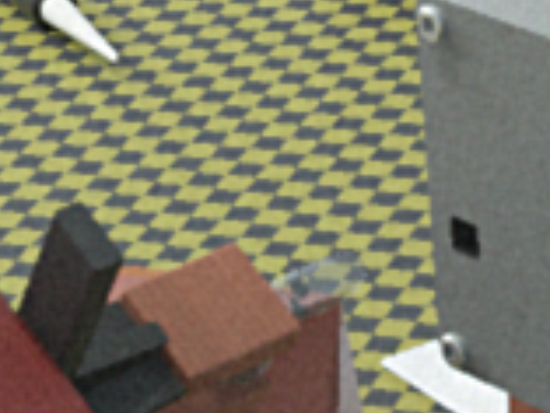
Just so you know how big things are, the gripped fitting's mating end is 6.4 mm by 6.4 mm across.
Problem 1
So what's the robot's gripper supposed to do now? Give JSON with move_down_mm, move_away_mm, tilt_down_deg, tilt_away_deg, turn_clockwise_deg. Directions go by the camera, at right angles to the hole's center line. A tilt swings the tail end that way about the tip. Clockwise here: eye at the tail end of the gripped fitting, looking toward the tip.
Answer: {"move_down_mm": 3.7, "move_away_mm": 3.7, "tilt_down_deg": 0, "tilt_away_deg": 0, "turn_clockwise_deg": -34}
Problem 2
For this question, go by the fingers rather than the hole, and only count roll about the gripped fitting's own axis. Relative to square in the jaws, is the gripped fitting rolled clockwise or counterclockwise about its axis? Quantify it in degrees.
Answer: Hard to tell from this view: probably between 28 deg clockwise and 14 deg counterclockwise. A closer look or another angle would help.
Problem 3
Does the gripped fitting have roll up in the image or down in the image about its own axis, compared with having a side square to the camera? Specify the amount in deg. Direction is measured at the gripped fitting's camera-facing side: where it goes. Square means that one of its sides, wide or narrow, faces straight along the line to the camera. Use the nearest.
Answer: Unclear from this view: somewhere between 35 deg up and 6 deg down. I'd look again from closer, or from another side.
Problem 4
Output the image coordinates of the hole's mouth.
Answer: [464, 238]
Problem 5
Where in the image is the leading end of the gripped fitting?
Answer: [361, 267]
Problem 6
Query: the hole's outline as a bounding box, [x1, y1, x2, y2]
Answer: [450, 216, 478, 260]
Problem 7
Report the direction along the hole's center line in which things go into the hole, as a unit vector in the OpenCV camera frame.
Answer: [0.65, -0.43, 0.63]
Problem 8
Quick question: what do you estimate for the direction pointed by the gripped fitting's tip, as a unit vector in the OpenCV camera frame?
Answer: [0.65, -0.43, 0.63]
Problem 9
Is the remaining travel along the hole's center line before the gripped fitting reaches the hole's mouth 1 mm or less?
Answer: No
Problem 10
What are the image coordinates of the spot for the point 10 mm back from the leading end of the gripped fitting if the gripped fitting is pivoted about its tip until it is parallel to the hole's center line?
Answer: [323, 285]
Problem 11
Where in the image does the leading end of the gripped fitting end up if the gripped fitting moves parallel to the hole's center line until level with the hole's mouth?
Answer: [467, 216]
